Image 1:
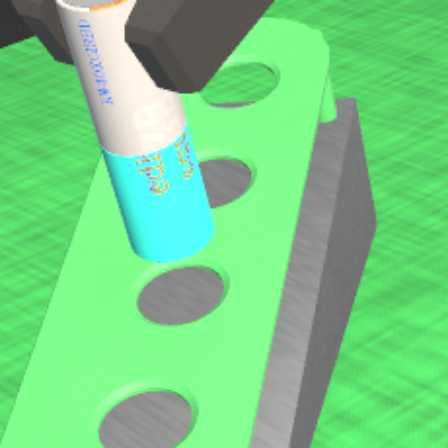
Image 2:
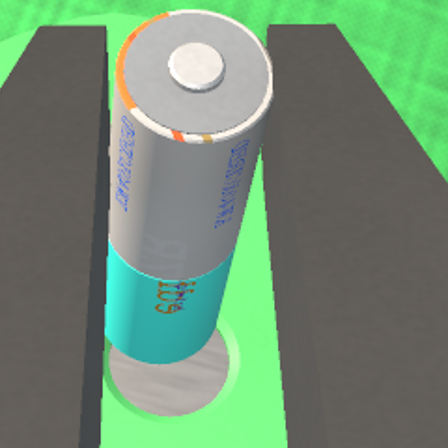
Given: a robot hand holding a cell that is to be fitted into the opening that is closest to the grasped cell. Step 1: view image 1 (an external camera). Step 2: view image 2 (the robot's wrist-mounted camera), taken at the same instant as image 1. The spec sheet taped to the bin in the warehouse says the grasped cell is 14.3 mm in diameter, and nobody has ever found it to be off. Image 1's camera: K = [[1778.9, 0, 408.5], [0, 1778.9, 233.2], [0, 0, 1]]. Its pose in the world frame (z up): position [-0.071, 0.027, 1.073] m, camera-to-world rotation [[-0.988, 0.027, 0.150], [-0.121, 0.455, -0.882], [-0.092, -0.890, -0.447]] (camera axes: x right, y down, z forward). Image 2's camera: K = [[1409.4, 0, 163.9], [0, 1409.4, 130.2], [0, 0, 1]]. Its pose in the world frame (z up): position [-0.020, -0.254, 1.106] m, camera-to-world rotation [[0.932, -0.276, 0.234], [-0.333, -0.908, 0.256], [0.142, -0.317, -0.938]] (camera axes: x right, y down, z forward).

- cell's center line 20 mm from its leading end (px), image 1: (145, 141)
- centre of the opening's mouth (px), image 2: (169, 356)
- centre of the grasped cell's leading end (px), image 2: (157, 309)
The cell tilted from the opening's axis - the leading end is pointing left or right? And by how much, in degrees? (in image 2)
left, 1°
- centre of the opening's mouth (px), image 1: (179, 290)
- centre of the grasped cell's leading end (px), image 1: (172, 235)
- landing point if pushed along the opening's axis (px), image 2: (152, 354)
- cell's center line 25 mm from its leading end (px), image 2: (174, 207)
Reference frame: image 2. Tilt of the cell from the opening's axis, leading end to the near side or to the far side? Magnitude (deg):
far side, 1°
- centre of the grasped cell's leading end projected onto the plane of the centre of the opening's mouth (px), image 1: (189, 293)
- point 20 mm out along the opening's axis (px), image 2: (179, 285)
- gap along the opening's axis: 13 mm
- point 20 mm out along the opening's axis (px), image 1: (154, 202)
